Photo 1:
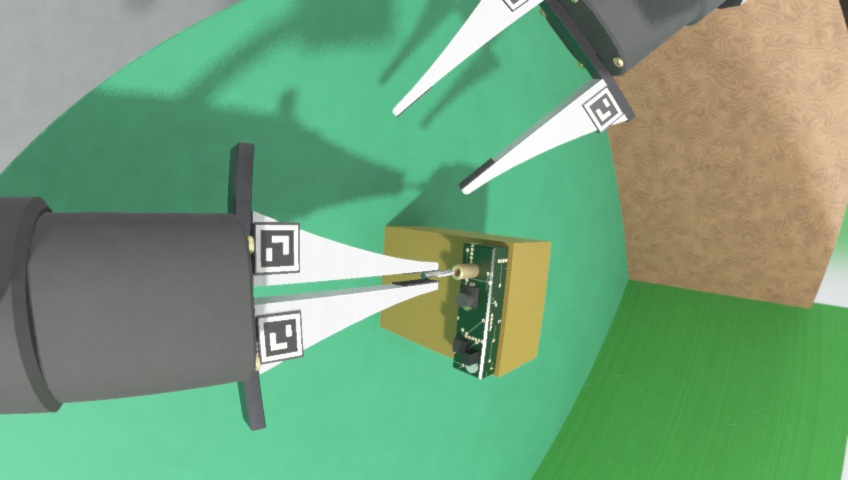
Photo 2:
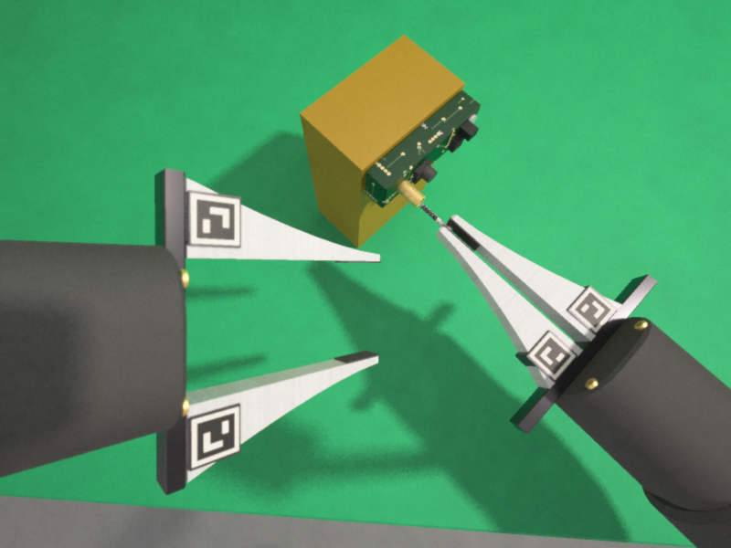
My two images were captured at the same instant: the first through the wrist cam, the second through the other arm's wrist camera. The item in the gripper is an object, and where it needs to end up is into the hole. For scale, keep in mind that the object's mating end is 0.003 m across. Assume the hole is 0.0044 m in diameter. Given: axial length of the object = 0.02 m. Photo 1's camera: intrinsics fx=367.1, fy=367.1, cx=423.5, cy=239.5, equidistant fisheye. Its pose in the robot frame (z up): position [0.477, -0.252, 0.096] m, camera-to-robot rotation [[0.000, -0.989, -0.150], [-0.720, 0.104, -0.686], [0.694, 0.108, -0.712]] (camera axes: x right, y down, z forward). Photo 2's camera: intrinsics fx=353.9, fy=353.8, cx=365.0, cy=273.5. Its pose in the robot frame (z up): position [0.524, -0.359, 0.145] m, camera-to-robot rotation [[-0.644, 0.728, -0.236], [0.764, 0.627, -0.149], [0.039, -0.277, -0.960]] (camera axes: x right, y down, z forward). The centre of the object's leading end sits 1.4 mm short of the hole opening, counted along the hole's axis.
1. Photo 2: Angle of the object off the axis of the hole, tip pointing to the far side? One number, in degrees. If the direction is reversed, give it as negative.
0.0
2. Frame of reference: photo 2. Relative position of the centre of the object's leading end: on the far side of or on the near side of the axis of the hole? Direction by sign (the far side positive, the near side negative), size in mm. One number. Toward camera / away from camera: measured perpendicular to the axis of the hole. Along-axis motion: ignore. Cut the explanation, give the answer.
+1.6
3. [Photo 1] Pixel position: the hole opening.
[456, 272]
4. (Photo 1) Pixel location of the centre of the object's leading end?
[452, 272]
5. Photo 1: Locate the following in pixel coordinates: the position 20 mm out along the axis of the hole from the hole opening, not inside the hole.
[428, 275]
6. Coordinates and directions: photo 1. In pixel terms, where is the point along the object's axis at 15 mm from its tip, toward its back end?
[431, 274]
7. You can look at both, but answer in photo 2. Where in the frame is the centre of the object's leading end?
[422, 205]
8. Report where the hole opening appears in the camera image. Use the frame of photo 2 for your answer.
[420, 202]
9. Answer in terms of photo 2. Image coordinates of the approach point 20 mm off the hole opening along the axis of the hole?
[448, 228]
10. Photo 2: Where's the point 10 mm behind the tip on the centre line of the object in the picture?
[435, 218]
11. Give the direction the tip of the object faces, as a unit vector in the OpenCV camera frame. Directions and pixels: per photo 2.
[-0.70, -0.69, 0.17]
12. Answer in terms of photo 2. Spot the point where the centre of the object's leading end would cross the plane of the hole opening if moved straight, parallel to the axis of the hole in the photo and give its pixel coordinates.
[420, 204]
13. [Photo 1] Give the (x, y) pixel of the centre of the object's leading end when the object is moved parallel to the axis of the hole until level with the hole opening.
[453, 271]
